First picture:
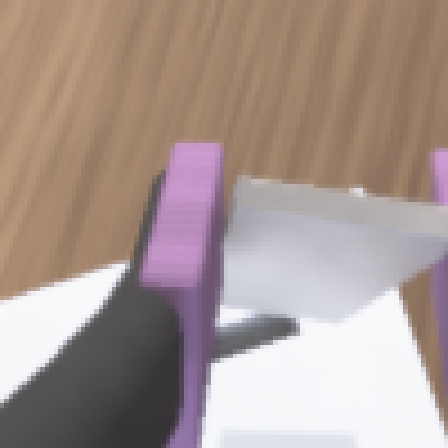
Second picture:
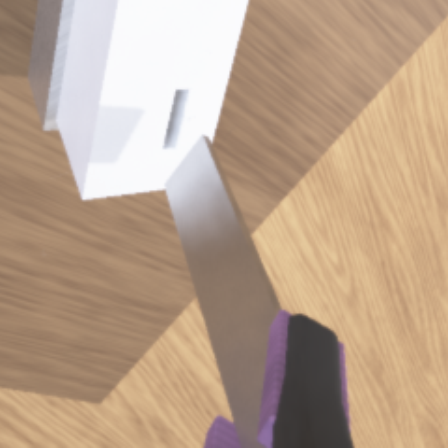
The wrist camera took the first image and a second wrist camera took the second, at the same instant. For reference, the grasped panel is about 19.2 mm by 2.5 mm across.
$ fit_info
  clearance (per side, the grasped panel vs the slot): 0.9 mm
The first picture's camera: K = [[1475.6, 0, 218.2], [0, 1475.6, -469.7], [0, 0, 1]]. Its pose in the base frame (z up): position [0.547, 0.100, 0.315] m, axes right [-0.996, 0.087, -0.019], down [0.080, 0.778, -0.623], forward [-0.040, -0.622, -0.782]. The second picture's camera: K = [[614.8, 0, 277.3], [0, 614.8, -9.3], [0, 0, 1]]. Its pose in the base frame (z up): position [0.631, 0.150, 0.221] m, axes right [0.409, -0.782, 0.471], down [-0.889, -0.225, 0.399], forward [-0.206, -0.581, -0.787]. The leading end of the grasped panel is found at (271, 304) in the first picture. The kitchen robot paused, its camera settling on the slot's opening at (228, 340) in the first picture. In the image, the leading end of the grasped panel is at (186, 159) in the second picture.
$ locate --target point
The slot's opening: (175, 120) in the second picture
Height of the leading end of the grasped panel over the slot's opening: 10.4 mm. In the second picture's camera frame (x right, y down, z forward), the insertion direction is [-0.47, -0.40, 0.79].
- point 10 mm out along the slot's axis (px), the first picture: (227, 326)
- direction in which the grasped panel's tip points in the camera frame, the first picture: [-0.04, 0.53, 0.85]
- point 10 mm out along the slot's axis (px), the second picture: (187, 139)
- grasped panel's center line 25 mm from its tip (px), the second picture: (208, 222)
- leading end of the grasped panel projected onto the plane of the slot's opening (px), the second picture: (174, 138)
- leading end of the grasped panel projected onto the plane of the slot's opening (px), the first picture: (270, 319)

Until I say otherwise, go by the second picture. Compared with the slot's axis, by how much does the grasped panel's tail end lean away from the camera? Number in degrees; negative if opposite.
-3

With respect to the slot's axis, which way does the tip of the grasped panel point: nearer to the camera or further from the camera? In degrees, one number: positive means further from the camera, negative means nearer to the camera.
3

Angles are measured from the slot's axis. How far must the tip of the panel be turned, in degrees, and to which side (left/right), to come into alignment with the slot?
7 degrees, left

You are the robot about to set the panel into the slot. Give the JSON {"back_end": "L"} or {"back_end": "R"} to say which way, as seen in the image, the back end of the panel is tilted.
{"back_end": "L"}

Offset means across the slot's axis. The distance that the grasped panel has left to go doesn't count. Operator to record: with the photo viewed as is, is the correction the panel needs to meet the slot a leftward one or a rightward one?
Rightward

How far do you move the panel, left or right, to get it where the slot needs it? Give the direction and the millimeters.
3.2 mm right

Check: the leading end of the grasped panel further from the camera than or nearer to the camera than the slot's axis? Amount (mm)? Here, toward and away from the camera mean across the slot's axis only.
further, 6.0 mm

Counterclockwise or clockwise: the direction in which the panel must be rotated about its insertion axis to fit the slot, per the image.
counterclockwise

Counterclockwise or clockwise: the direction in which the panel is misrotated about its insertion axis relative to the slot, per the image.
clockwise

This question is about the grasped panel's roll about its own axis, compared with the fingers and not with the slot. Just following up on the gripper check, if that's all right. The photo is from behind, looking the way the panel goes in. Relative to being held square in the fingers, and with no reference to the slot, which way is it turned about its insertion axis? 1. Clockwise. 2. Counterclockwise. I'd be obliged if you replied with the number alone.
1

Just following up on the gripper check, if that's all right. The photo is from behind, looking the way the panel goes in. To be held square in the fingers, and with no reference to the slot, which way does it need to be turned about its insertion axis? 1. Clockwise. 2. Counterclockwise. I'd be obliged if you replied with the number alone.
2

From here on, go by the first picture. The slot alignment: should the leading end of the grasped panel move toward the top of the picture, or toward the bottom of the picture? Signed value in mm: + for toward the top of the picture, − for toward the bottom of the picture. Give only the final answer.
-2.7

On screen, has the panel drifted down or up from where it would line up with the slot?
Up
